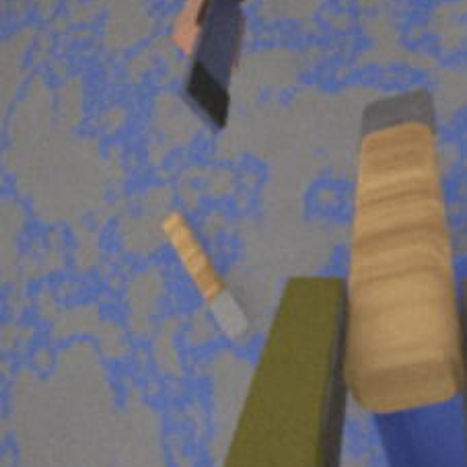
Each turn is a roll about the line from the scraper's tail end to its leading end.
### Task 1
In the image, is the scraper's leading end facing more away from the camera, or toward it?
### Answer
away
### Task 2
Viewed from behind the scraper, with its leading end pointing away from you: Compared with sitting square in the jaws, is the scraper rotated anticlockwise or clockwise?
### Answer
anticlockwise
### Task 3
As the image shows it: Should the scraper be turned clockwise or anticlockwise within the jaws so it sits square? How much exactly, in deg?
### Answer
16° clockwise
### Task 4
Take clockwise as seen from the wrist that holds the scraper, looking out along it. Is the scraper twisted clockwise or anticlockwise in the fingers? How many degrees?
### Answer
16° anticlockwise
